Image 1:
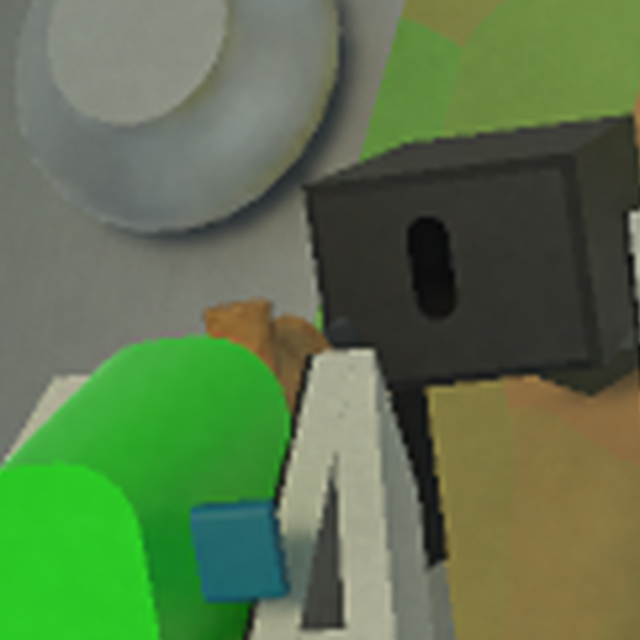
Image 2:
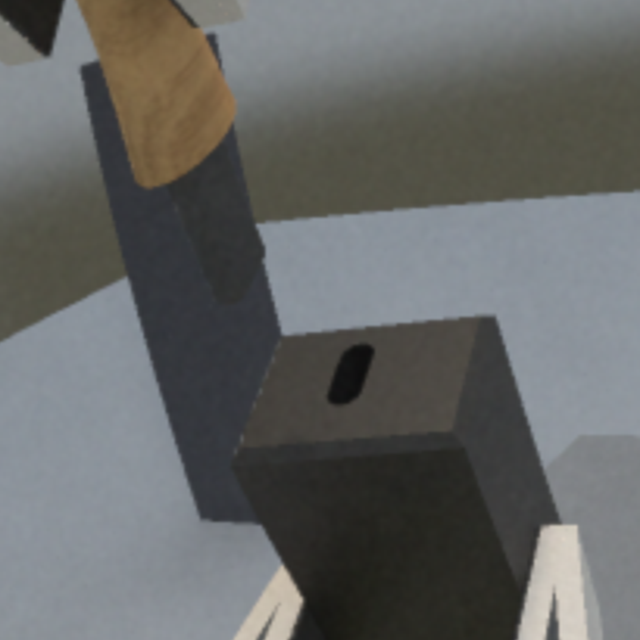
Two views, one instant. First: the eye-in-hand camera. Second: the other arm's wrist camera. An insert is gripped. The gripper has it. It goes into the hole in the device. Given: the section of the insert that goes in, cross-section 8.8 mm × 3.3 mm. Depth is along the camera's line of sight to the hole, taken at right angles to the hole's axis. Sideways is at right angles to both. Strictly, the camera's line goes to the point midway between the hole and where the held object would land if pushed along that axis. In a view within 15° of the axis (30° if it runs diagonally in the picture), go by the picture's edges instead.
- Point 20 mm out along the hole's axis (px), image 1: (380, 304)
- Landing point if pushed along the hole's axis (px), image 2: (301, 414)
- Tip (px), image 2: (241, 276)
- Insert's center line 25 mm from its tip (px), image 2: (150, 41)
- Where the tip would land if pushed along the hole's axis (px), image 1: (397, 334)
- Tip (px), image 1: (349, 371)
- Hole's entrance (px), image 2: (350, 373)
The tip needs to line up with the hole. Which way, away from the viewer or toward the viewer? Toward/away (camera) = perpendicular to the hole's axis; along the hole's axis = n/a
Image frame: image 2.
Away
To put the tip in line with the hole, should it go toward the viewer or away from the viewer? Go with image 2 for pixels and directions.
Away
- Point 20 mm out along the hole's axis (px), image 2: (290, 215)
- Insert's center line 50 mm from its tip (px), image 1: (149, 528)
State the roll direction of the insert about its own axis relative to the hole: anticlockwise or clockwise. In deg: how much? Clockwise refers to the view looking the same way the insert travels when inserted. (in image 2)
Clockwise, 1.2°
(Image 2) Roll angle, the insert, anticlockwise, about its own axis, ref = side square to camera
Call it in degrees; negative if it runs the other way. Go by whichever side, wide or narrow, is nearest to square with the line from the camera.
-32.7
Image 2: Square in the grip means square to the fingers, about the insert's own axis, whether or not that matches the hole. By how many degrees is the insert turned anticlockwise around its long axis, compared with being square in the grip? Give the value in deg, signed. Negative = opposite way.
0.0
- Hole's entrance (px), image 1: (431, 268)
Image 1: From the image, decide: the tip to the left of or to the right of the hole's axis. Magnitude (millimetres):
Left, 3.5 mm
